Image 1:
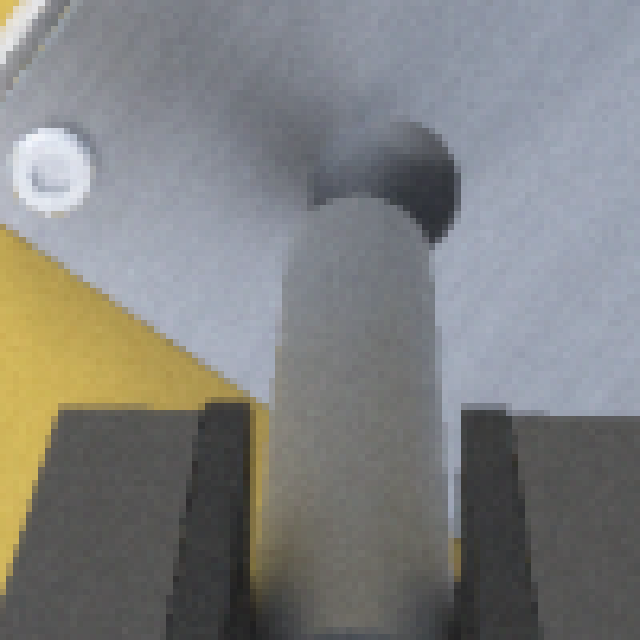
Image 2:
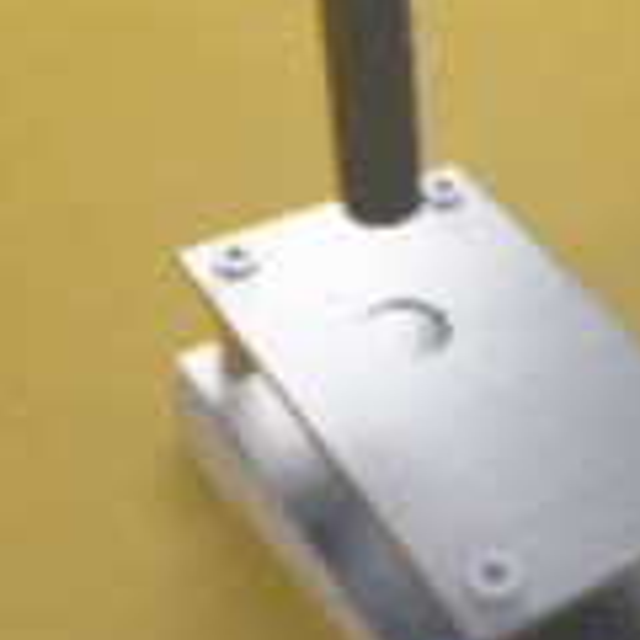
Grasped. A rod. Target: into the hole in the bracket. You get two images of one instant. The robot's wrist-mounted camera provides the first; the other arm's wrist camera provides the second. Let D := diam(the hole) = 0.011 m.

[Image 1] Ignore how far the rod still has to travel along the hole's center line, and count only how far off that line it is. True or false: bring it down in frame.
False

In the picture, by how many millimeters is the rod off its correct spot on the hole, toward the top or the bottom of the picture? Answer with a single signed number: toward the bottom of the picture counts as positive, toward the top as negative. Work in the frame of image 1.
+1.2 mm

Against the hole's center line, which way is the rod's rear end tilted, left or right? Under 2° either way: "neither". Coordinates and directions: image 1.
Left

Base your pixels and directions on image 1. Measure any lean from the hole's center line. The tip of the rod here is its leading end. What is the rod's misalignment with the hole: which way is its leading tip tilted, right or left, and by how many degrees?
Right, 6 degrees

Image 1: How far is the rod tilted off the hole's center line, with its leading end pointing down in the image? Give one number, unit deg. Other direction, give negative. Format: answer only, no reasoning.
-3

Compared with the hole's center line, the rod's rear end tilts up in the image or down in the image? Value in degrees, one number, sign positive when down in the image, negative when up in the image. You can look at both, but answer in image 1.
+3
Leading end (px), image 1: (358, 268)
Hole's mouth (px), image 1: (385, 193)
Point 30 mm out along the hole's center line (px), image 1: (438, 287)
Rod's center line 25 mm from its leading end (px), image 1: (356, 387)
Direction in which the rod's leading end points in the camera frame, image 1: [0.00, -0.38, 0.92]
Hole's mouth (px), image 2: (407, 328)
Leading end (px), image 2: (382, 203)
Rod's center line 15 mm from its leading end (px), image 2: (372, 95)
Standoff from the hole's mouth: 18.6 mm
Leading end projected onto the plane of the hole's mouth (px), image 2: (374, 326)
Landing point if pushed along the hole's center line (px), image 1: (332, 210)
